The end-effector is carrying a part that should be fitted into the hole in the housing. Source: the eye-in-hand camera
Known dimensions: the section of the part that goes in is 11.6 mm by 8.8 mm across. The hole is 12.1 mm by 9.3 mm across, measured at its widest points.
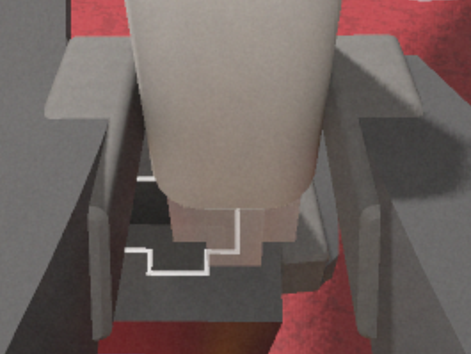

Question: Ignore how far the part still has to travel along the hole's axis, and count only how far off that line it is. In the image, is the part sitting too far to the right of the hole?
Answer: Yes
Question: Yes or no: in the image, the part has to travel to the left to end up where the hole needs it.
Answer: Yes
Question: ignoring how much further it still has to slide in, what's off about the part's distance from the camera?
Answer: it's too close
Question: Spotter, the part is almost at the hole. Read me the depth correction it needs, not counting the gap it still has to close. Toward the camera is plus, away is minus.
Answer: -2.0 mm
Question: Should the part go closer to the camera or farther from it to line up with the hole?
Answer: Farther
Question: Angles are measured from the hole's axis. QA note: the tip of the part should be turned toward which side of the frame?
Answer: Left
